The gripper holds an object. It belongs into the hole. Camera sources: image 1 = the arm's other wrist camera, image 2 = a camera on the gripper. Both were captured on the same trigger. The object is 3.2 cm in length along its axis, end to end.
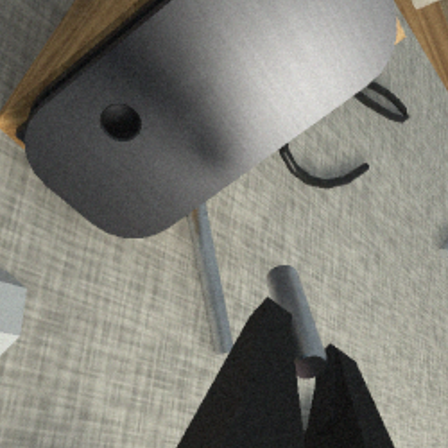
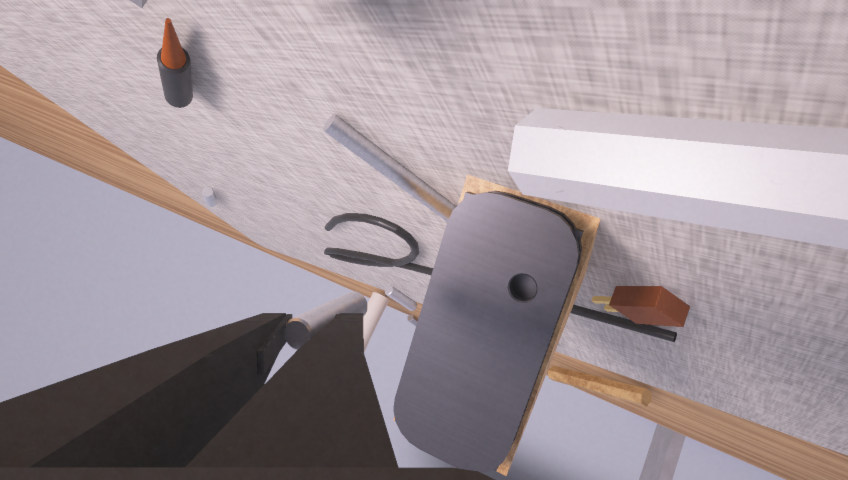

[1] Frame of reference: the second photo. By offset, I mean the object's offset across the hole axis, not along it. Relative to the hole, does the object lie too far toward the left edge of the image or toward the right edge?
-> It lies too far toward the left edge.

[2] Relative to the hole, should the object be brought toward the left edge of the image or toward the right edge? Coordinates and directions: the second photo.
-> It should be brought toward the right edge.

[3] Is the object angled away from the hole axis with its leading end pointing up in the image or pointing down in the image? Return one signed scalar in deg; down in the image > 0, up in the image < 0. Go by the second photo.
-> 0
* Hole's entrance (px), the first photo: [120, 123]
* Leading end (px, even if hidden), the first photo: [281, 276]
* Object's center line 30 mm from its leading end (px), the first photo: [308, 361]
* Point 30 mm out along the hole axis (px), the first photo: [124, 185]
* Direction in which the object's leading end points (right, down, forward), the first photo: [-0.24, -0.70, 0.68]
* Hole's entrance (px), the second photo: [522, 288]
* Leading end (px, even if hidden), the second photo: [355, 304]
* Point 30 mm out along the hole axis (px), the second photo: [500, 310]
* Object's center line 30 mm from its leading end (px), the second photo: [301, 332]
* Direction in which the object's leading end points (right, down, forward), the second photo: [0.35, -0.13, 0.93]
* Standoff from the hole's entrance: 36.1 mm
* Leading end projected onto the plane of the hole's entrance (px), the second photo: [403, 280]
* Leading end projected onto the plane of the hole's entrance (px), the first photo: [256, 200]

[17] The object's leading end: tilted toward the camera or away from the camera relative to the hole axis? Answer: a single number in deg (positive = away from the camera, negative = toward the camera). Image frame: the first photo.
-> 1

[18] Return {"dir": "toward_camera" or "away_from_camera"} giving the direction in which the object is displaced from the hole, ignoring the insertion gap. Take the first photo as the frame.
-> {"dir": "away_from_camera"}
